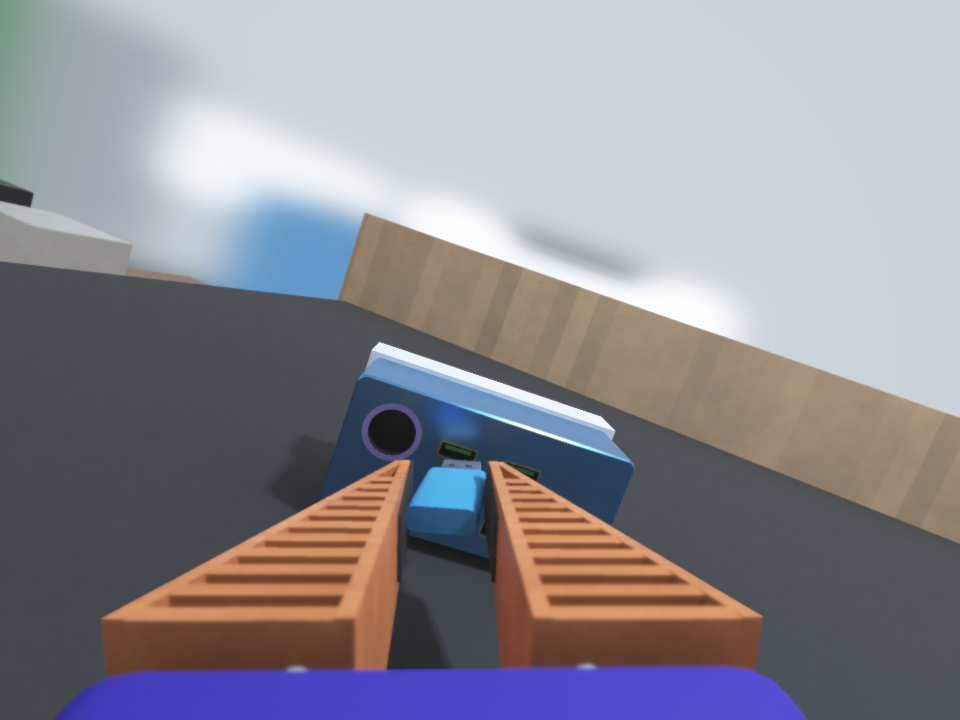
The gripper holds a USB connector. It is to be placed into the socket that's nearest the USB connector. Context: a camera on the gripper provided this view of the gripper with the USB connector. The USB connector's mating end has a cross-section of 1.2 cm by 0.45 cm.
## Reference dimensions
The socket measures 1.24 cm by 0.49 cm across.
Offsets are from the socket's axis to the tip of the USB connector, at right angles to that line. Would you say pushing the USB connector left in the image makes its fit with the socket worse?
No
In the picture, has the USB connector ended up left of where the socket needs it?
No
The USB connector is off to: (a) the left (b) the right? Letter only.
b
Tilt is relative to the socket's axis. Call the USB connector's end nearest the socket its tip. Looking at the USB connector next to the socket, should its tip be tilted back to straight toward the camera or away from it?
Its tip should be tilted back toward the camera.
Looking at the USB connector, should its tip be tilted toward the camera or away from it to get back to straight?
toward
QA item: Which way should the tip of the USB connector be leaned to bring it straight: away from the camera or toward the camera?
The tip should be leaned 3° toward the camera.
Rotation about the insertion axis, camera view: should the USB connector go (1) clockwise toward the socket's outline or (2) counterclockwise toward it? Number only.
1
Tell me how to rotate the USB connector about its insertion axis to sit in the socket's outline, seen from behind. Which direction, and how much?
Clockwise, 17 degrees
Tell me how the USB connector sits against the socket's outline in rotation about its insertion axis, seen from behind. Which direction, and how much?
Counterclockwise, 17 degrees
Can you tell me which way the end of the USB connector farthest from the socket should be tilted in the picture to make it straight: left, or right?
Right
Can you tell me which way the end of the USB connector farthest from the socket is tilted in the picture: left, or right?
Left
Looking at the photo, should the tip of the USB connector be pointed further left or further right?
It should be pointed further left.
